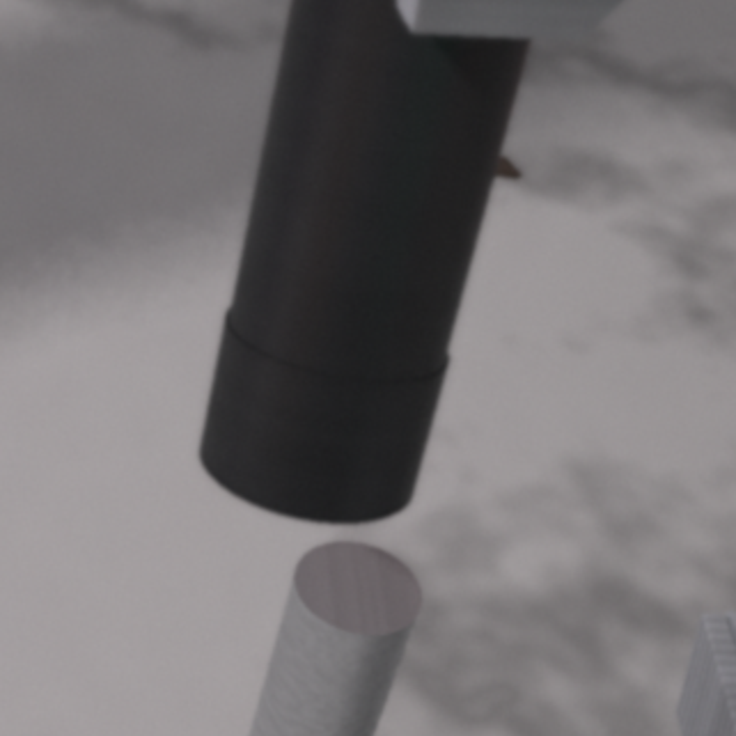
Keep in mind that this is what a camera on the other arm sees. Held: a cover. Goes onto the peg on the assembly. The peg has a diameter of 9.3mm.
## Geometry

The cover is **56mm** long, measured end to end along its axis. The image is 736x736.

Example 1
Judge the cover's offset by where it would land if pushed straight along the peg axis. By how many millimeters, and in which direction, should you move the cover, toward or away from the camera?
5.3 mm away from the camera

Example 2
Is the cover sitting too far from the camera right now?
No

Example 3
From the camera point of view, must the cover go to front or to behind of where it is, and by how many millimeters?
To behind, 5.3 mm

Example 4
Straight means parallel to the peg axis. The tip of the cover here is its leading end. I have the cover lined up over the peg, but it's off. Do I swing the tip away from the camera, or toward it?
Away from the camera.

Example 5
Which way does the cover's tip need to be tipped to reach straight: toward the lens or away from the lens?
Away from the lens, by 15.4°.

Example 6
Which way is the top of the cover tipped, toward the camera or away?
away

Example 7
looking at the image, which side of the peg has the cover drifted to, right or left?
left
